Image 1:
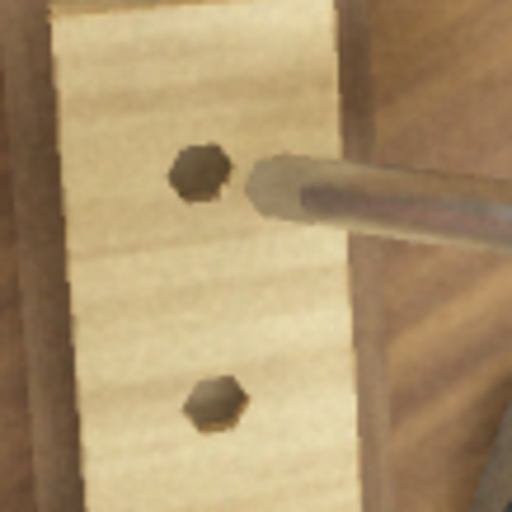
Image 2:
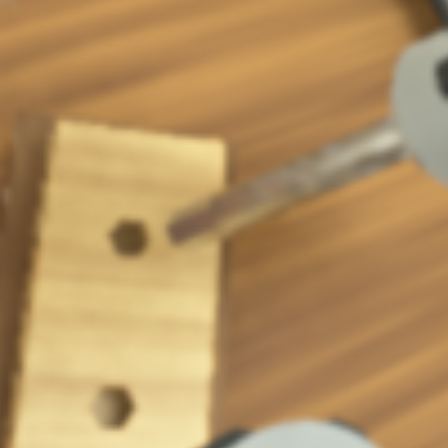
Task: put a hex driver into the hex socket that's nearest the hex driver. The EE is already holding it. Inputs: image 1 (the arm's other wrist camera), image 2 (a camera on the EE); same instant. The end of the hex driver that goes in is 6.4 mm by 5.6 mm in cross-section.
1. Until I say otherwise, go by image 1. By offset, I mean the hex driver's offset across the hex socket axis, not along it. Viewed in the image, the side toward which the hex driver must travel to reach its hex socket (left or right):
Left
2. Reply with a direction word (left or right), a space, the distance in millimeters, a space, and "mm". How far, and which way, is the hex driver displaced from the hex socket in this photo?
right 5.7 mm
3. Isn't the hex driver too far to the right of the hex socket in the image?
Yes
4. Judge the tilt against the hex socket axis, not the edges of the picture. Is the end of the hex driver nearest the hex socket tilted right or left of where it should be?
left
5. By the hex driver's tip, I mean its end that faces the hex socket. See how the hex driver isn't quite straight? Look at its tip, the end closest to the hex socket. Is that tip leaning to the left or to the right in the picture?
Left
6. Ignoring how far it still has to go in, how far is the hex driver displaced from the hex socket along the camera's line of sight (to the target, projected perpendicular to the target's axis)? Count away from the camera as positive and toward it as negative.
+1.7 mm
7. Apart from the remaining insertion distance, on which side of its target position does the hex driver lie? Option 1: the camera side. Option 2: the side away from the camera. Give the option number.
2
